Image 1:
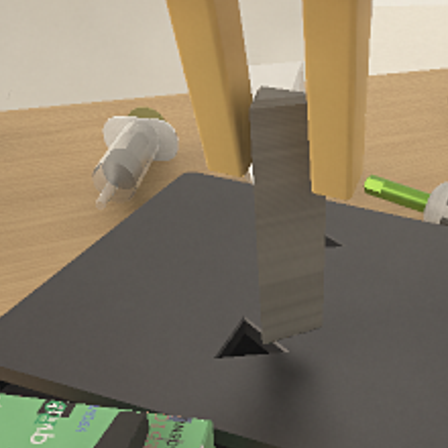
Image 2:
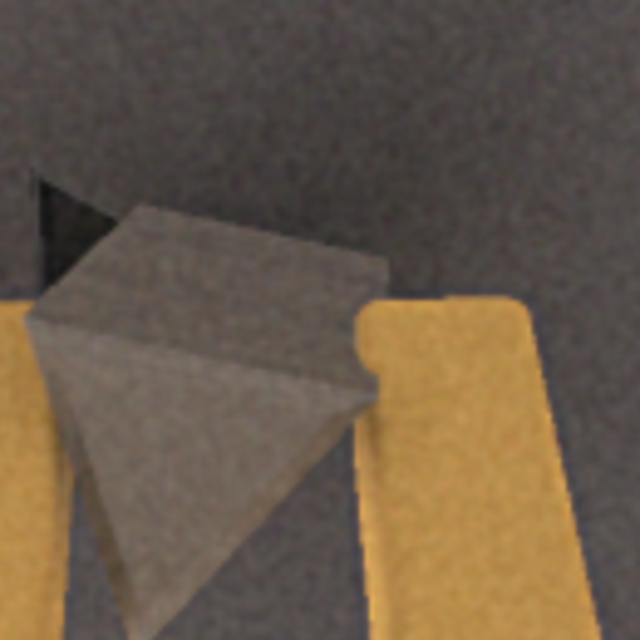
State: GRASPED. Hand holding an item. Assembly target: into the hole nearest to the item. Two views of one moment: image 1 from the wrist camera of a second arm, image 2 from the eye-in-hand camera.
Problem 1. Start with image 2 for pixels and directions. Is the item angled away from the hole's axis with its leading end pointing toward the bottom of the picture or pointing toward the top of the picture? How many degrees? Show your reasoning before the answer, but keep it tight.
Leading end at (249, 300)
50 mm back along its center line: (187, 435)
If it were straight, that would be at (268, 499)
The difference has a component of 62.4 px toward the top of the picture
At about 19.01 px/mm, that's 62.4 / 19.01 = 3.3 mm
Its rear end leans asin(3.3 / 50) = 4° that way, so its leading end points toward the bottom of the picture
So: 4° down

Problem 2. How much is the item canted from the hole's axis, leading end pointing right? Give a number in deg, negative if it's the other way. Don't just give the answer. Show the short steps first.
Leading end at (249, 300)
50 mm back along its center line: (187, 435)
If it were straight, that would be at (268, 499)
The difference has a component of 80.7 px left
At about 19.66 px/mm, that's 80.7 / 19.66 = 4.1 mm
Its rear end leans asin(4.1 / 50) = 5° that way, so its leading end points right
So: 5

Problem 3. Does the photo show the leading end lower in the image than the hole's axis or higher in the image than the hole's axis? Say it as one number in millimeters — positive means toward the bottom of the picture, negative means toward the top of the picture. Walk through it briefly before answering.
Leading end at (249, 300), hole at (115, 303)
Gap along the axis ≈ 6.1 mm
Pushed straight in, it lands at (248, 283)
Its miss has a component of 20.7 px toward the top of the picture
Scale that way ≈ 13.51 px/mm
Offset = 20.7 / 13.51 = 1.5 mm
So: -1.5

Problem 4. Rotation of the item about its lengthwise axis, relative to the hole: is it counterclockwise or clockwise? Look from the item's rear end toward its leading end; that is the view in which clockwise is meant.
Counterclockwise
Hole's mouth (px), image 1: (249, 341)
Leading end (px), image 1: (284, 329)
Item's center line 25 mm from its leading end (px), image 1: (282, 241)
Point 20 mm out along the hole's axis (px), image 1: (248, 279)
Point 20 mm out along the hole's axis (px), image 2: (105, 366)
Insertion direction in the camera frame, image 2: [0.02, -0.18, 0.98]
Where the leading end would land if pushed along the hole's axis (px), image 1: (283, 347)

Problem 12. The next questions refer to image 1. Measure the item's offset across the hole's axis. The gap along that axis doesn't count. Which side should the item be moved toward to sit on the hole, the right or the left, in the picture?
left
